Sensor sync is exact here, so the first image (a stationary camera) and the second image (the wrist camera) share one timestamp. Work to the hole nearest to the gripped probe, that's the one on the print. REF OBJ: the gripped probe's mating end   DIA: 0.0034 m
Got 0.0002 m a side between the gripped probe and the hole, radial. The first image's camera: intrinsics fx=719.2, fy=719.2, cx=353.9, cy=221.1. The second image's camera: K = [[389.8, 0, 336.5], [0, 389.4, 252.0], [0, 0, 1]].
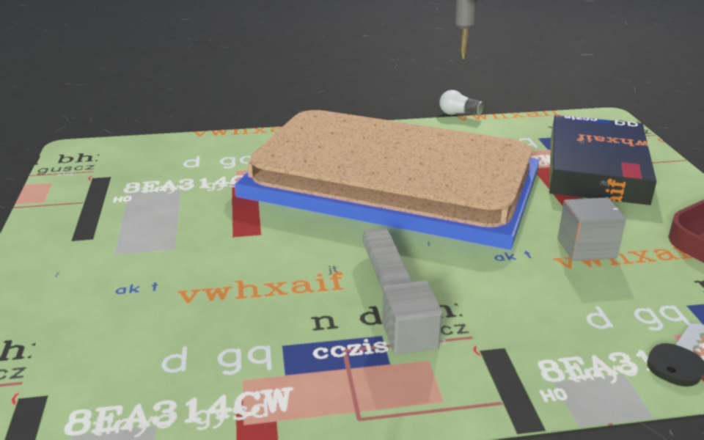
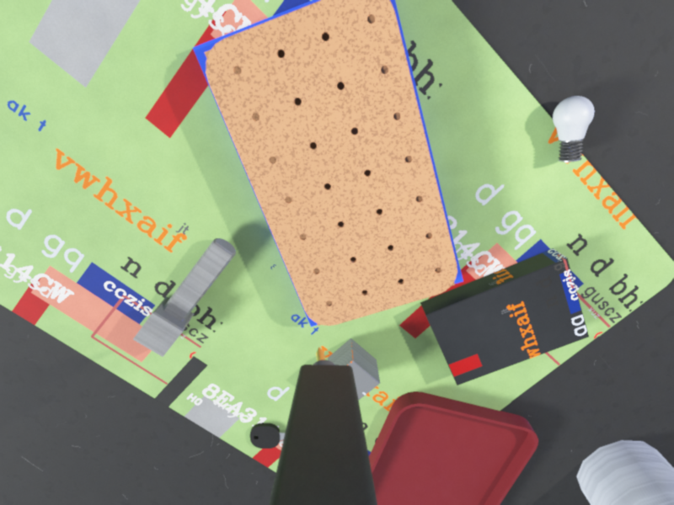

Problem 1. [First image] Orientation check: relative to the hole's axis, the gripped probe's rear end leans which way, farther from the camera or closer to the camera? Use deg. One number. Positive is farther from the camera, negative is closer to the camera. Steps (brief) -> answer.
Tip at (463, 59)
20 mm back along its center line: (465, 20)
If it were straight, that would be at (466, 22)
The difference has a component of 1.6 px farther from the camera
At about 0.53 px/mm, that's 1.6 / 0.53 = 3.0 mm
Its rear end leans asin(3.0 / 20) = 9° that way, so its tip points closer to the camera
=> 9

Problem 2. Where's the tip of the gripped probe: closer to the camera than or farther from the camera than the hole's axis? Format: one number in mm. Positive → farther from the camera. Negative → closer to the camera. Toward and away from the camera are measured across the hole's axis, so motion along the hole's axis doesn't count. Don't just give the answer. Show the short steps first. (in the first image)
The first image: tip at (463, 59), hole at (449, 185)
The second image: tip at (319, 347), hole at (316, 271)
Let g be the gap along the axis, d the offset away from the first image's camera, and s the offset to the right in the first image
s ≈ 2.1 mm
In the first image it looks 68.2 mm out along the axis: 0.88 g + 0.47 d = 68.2
In the second image it looks 3.9 mm across the axis (right is positive): 0.81 d + 0.59 s = 3.9
Solving: g = 75.7 mm, d = 3.3 mm
=> 3.3

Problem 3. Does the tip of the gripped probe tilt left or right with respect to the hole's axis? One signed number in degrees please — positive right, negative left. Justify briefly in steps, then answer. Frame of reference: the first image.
Tip at (463, 59)
20 mm back along its center line: (465, 20)
If it were straight, that would be at (466, 22)
The difference has a component of 1.2 px left
At about 1.92 px/mm, that's 1.2 / 1.92 = 0.6 mm
Its rear end leans asin(0.6 / 20) = 2° that way, so its tip points right
=> 2
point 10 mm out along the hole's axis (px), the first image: (450, 170)
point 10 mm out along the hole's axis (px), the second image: (315, 278)
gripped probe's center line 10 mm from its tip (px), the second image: (321, 360)
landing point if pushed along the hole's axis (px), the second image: (323, 271)
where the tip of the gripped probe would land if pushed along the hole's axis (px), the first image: (453, 183)
